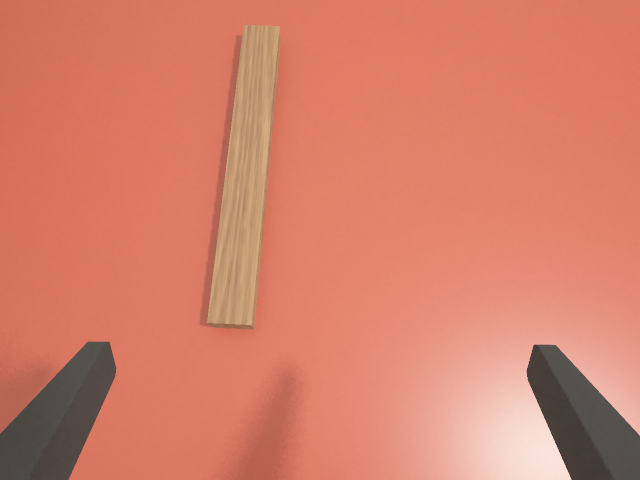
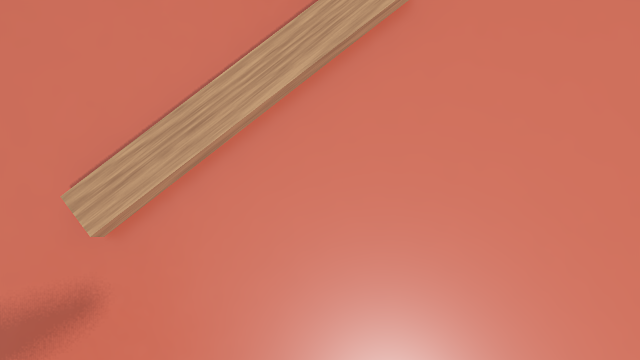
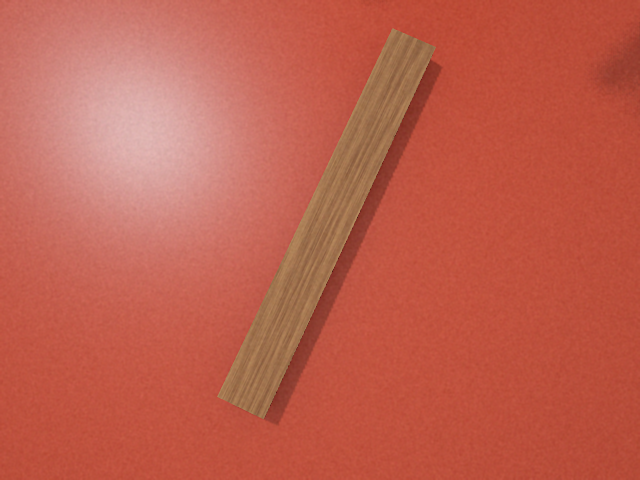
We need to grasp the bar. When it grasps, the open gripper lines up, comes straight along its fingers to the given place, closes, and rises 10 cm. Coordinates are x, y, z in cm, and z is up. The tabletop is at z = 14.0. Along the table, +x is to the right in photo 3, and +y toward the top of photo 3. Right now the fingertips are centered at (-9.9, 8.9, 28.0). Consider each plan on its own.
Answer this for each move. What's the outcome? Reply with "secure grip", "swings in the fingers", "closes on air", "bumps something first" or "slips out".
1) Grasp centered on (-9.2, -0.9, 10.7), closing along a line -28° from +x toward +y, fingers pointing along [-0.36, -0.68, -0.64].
bumps something first
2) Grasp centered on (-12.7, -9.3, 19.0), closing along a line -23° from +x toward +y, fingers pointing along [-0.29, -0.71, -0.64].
closes on air
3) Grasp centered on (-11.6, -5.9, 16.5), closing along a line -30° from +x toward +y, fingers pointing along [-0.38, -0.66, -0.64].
closes on air
